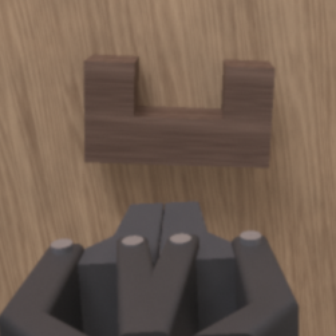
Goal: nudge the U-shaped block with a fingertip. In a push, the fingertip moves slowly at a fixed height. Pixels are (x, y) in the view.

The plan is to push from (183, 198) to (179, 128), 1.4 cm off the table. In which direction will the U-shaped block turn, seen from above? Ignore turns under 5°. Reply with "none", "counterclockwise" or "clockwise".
none
